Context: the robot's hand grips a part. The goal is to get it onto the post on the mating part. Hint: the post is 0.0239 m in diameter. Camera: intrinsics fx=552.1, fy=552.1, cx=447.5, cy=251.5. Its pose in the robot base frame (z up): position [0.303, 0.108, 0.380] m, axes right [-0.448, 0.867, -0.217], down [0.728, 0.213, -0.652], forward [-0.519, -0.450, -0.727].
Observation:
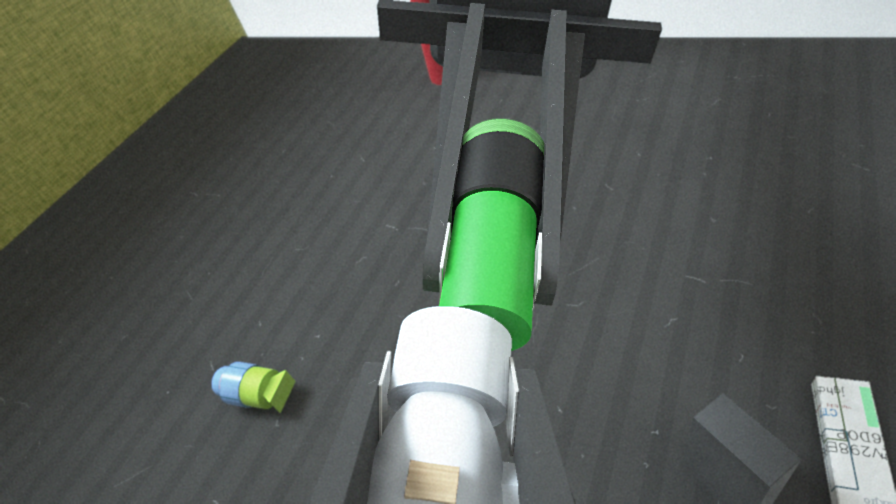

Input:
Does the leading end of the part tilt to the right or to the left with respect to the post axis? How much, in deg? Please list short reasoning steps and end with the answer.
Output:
Leading end at (456, 336)
30 mm back along its center line: (439, 455)
If it were straight, that would be at (439, 455)
The difference has a component of 0.0 px to the right
At about 4.55 px/mm, that's 0.0 / 4.55 = 0.0 mm
Its tail end leans asin(0.0 / 30) = 0° that way
Answer: 0°
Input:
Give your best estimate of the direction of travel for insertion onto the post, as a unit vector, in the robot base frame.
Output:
[-0.94, -0.33, 0.04]
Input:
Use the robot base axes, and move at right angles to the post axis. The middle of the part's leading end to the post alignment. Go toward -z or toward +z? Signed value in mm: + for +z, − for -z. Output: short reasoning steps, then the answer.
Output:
Move to the right ≈ 6.6 mm, along [-0.33, 0.91, -0.25]
Move further from the camera ≈ -2.4 mm, along [0.05, -0.25, -0.97]
z: 6.6 × -0.25 + -2.4 × -0.97 = 0.7 mm
Answer: 0.7
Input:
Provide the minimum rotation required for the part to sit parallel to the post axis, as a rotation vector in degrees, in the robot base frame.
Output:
[0, 0, 0]
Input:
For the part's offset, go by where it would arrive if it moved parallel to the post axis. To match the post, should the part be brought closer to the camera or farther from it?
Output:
Closer
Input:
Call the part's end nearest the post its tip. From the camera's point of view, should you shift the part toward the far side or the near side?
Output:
The near side
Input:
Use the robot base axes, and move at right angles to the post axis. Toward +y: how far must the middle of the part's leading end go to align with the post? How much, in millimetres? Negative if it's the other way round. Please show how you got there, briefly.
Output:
Move to the right ≈ 6.6 mm, along [-0.33, 0.91, -0.25]
Move further from the camera ≈ -2.4 mm, along [0.05, -0.25, -0.97]
y: 6.6 × 0.91 + -2.4 × -0.25 = 6.6 mm
Answer: 6.6
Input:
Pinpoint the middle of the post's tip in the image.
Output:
(483, 330)
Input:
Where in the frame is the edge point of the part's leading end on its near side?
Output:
(458, 307)
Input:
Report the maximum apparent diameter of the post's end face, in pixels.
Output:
95 px
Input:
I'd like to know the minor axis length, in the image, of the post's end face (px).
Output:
48 px
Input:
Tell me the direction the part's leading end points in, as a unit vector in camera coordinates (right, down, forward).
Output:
[0.13, -0.78, 0.61]
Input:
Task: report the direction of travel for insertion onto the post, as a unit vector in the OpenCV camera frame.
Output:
[0.13, -0.78, 0.61]
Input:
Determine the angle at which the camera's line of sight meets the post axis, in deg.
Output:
60°
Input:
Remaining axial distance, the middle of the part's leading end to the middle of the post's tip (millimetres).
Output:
1.4 mm
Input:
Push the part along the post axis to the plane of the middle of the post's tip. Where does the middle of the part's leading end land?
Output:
(456, 331)
